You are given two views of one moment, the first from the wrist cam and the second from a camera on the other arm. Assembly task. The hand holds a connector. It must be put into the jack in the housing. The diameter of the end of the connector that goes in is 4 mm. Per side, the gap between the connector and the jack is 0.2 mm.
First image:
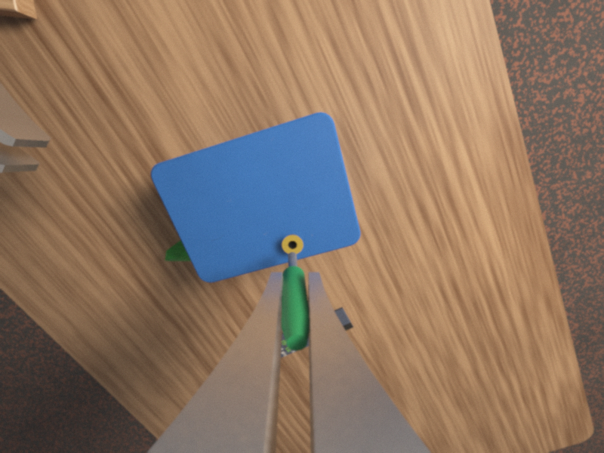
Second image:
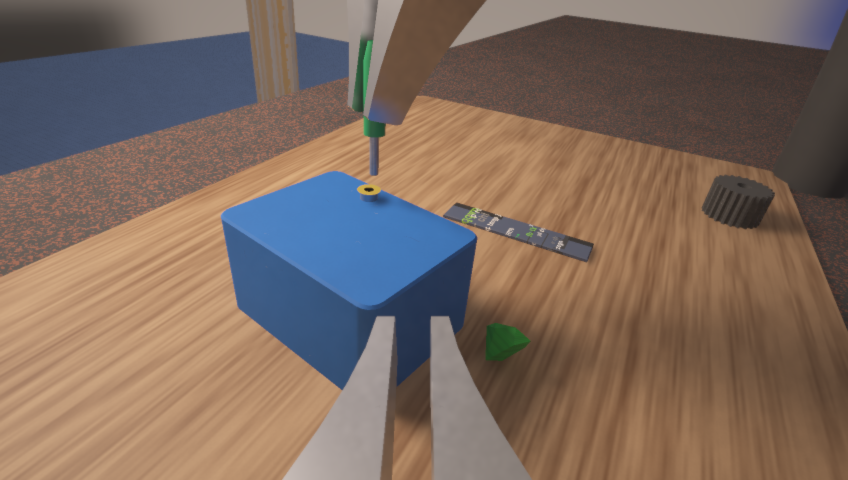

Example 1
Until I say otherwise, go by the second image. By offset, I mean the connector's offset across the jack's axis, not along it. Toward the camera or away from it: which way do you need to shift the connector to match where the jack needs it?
Toward

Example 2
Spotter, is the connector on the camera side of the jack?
No

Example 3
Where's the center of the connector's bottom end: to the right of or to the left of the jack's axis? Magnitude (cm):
0.21 cm right

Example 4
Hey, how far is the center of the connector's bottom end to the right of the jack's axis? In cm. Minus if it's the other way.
+0.21

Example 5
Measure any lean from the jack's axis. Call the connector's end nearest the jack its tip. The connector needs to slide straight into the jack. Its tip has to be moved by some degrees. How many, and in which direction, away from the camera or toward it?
4 degrees, away from the camera.

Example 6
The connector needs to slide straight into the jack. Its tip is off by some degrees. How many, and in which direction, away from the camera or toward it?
4 degrees, toward the camera.
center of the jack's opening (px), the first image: [292, 244]
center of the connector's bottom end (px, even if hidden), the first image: [292, 255]
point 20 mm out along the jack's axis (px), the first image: [291, 264]
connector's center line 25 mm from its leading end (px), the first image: [293, 285]
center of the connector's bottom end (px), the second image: [374, 175]
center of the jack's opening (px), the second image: [369, 189]
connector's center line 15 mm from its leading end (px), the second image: [374, 141]
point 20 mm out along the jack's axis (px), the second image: [369, 146]
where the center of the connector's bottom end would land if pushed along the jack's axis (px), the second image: [373, 188]
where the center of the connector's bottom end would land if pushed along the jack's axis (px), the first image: [292, 249]
